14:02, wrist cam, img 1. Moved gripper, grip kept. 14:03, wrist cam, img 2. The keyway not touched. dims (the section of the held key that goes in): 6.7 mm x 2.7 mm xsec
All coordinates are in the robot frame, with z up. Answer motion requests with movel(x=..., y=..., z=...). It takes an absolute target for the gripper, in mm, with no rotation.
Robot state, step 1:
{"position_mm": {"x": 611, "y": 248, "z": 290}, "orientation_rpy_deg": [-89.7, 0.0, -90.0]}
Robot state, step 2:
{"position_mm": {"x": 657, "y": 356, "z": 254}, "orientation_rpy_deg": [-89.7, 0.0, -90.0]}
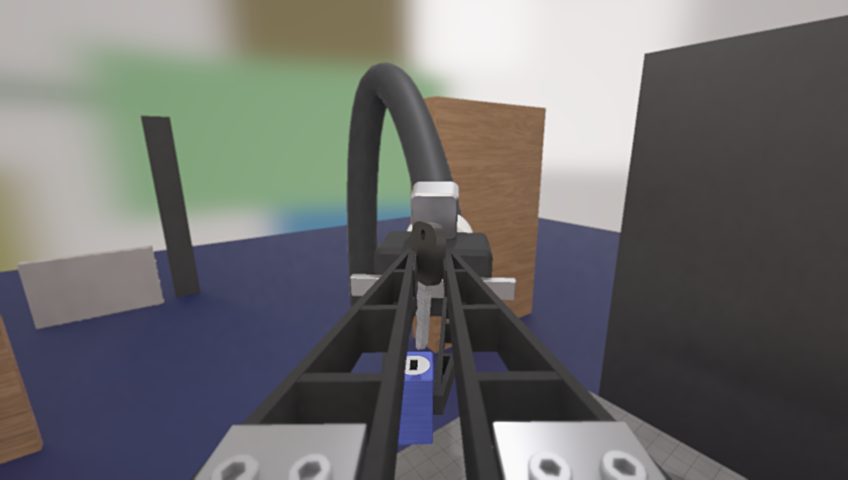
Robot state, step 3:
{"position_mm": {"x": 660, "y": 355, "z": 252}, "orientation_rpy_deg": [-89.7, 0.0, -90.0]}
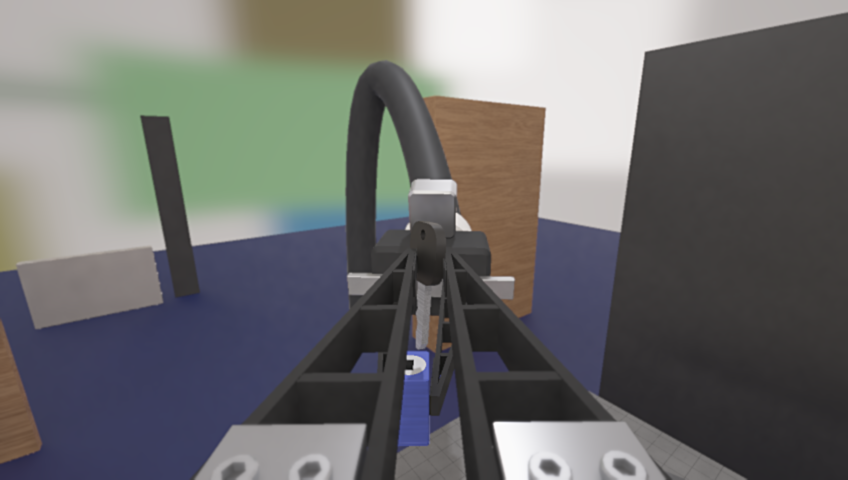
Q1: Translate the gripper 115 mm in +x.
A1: movel(x=775, y=355, z=252)

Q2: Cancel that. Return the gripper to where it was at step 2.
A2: movel(x=657, y=356, z=254)
